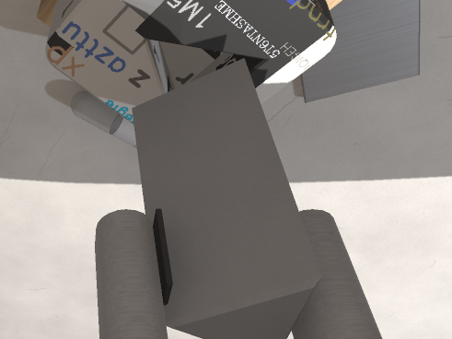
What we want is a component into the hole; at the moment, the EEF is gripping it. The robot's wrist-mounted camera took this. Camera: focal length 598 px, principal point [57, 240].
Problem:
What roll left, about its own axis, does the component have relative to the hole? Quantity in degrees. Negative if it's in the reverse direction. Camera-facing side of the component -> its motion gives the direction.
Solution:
37
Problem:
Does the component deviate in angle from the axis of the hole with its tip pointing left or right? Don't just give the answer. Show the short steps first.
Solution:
Tip at [197, 105]
50 mm back along its center line: [228, 234]
If it were straight, that would be at [203, 234]
The difference has a component of 25.0 px right
At about 4.31 px/mm, that's 25.0 / 4.31 = 5.8 mm
Its tail end leans asin(5.8 / 50) = 7° that way, so its tip points left
Answer: left
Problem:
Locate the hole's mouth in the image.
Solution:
[194, 79]
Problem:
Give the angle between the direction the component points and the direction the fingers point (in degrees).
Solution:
0°
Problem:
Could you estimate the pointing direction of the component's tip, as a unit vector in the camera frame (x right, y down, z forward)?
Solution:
[0.00, -0.76, 0.65]
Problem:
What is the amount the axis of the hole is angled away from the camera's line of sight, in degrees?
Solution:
35°
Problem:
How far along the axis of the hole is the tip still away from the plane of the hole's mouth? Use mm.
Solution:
13.1 mm
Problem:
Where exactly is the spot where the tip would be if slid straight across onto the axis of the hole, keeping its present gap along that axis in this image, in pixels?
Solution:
[196, 105]
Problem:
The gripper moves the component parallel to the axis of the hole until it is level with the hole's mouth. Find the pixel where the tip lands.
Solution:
[195, 79]
